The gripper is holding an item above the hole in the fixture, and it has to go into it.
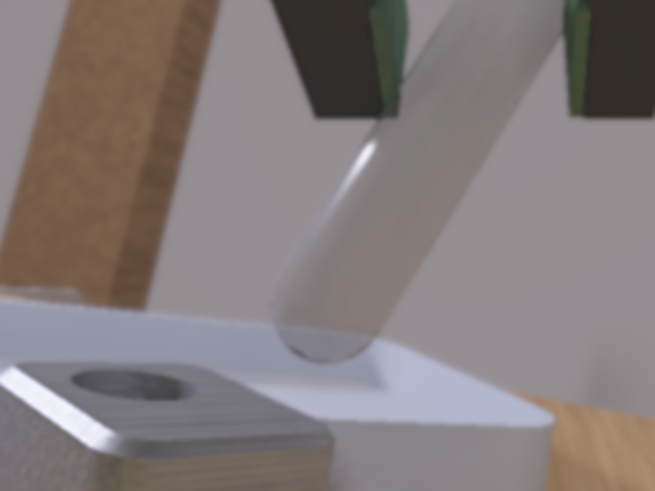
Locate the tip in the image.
[297, 353]

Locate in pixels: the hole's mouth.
[136, 384]

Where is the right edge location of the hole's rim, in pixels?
[200, 392]

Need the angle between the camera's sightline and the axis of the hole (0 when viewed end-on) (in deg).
78

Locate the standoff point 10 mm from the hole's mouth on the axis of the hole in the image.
[157, 301]

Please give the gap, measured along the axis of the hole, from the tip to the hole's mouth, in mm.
7.0

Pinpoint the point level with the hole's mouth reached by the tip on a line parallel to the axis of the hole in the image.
[285, 412]

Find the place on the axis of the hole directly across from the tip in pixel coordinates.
[151, 326]
